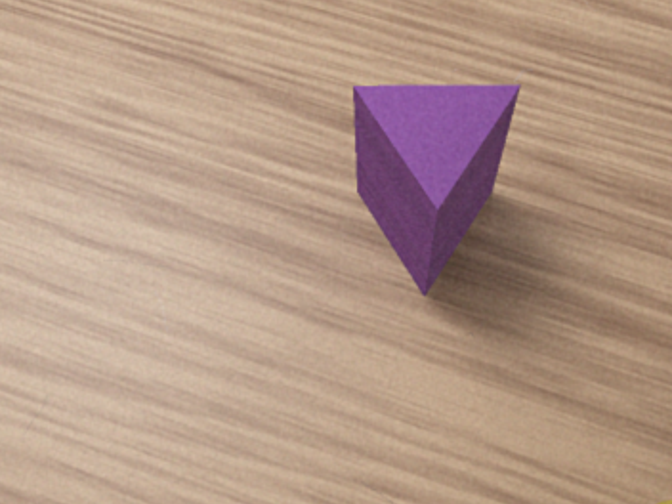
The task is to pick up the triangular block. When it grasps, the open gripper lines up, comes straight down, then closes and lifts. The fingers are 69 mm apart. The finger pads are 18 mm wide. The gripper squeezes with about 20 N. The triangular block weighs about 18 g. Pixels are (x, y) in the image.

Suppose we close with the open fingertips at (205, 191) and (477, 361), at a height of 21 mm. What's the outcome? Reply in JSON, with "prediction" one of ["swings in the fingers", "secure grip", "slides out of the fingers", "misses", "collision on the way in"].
{"prediction": "misses"}
